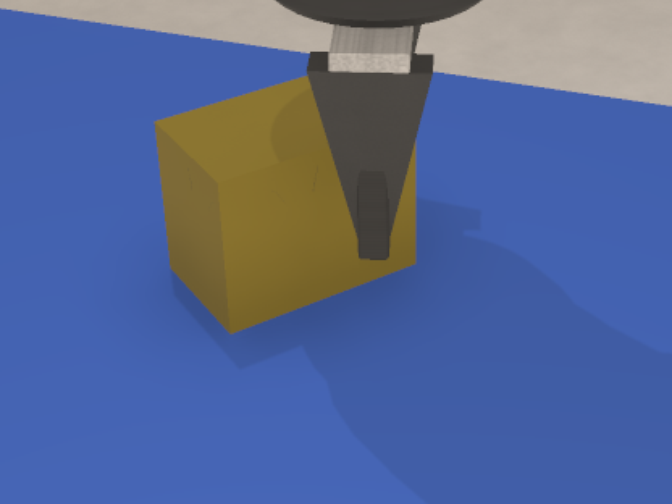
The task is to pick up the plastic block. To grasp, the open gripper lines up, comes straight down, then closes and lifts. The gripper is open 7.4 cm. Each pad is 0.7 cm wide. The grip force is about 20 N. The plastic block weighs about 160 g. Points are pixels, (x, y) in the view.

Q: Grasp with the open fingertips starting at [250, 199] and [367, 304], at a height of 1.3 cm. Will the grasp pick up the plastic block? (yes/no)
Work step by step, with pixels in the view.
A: Way in: clear.
The fingers overlap it by 4.5 cm from their tips.
Width at the pads: 4.3 cm
Once gripped, the pads press on it head-on.
Weight: about 160 g
Center of mass: [289, 195], 0.1 cm horizontally from the middle of where it's gripped
The pads can hold that.
Answer: yes
